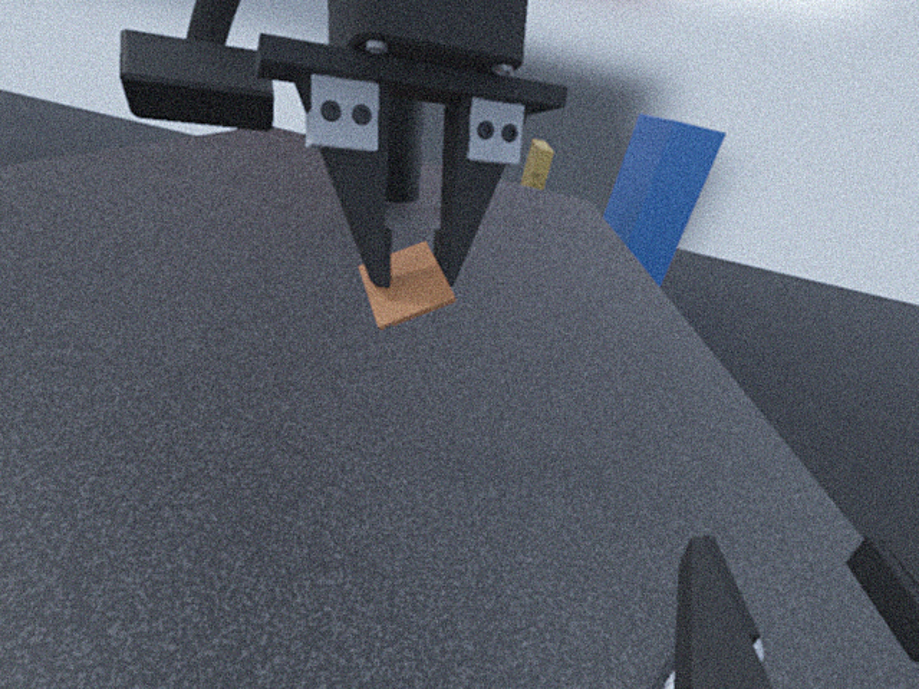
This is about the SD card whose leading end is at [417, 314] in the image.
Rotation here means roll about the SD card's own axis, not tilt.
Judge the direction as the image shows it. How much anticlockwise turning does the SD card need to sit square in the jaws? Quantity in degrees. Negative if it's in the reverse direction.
-25
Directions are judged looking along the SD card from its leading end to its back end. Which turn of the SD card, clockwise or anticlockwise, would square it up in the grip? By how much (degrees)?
25 deg clockwise
